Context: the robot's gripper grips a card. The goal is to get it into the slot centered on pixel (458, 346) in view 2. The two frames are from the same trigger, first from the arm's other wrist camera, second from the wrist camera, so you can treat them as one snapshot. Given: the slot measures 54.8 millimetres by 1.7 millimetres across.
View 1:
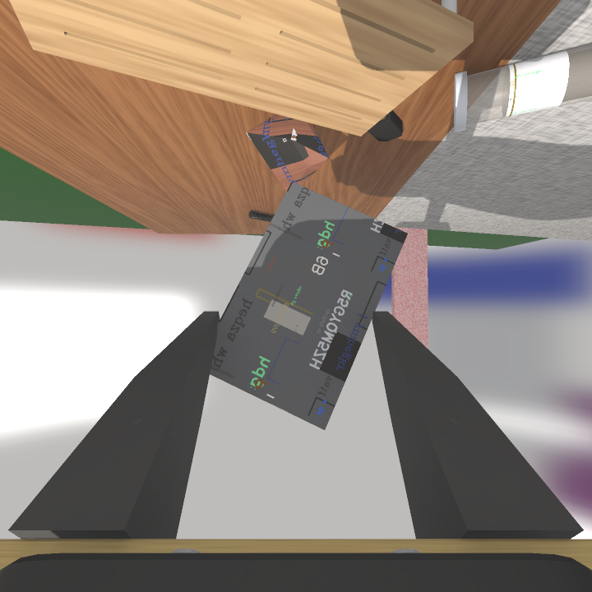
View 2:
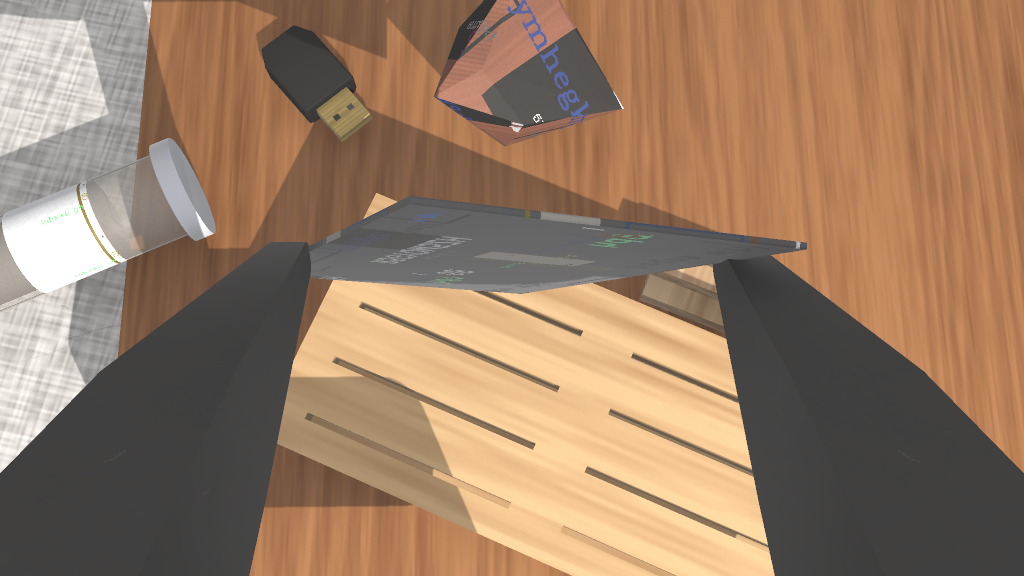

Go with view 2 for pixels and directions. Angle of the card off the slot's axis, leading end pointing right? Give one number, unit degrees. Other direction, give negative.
-25

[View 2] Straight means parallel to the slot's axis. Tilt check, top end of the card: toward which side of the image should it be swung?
Left

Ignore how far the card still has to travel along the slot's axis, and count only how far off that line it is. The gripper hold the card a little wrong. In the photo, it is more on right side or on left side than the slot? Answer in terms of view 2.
Left side

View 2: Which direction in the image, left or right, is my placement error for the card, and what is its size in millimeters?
Left, 9.6 mm

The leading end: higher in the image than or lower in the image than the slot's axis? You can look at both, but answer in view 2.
higher

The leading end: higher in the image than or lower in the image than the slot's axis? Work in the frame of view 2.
higher

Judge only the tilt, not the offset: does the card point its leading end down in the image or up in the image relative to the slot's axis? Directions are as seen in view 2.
up

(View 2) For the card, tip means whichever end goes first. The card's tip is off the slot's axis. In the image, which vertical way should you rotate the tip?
Down

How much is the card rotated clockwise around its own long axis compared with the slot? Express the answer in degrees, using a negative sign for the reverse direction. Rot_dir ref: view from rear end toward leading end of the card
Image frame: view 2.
-23

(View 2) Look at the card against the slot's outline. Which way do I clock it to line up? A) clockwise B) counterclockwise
A
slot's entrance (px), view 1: (328, 83)
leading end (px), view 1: (349, 207)
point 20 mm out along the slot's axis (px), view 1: (327, 130)
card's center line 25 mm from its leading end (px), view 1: (325, 258)
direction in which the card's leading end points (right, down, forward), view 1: [0.42, -0.89, 0.19]
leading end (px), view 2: (398, 282)
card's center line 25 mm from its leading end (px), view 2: (443, 271)
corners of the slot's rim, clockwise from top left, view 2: (363, 302), (557, 385), (554, 391), (360, 308)
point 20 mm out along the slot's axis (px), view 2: (454, 330)
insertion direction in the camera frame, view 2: [-0.01, 0.24, 0.97]
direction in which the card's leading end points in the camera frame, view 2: [-0.42, 0.07, 0.90]
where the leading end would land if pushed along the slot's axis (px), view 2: (420, 332)
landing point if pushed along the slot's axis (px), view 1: (349, 89)
